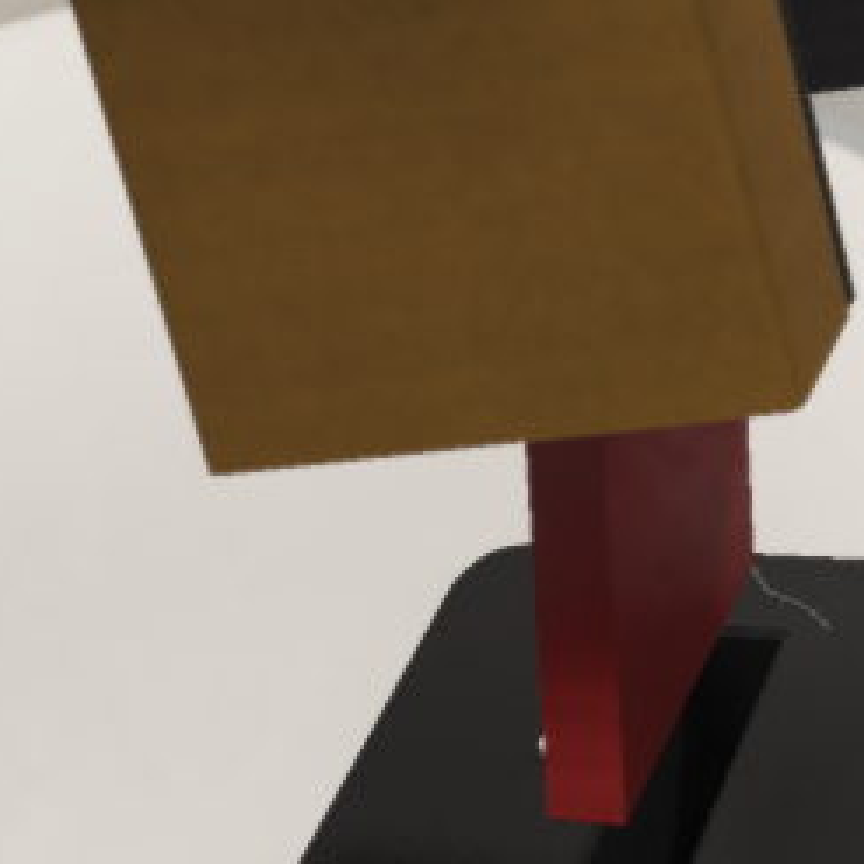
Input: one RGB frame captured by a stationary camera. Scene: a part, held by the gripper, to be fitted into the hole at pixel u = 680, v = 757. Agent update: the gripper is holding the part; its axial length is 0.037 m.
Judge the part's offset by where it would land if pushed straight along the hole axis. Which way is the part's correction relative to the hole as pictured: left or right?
Right

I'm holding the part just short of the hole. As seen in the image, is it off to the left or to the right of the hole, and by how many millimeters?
To the left, 0.8 mm

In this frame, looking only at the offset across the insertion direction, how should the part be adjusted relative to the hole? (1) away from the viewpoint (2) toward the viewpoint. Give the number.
1

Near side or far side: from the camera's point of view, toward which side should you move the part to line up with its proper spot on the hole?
Far side

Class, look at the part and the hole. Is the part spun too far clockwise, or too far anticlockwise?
clockwise

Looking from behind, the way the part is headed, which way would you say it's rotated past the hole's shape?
Clockwise.

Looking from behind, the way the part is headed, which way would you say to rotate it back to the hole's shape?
Counterclockwise.
